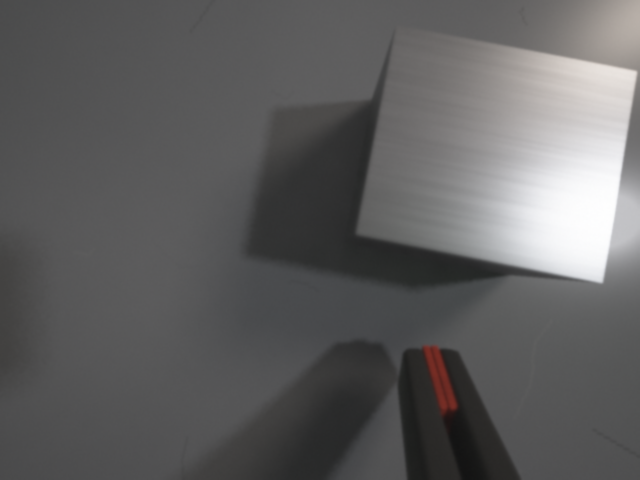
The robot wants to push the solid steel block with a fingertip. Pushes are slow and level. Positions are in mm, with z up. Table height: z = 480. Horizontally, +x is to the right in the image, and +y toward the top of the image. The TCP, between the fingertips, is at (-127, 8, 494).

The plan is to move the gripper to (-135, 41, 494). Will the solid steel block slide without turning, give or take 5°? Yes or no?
No

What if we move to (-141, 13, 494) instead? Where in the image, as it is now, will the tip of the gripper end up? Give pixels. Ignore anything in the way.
(362, 343)
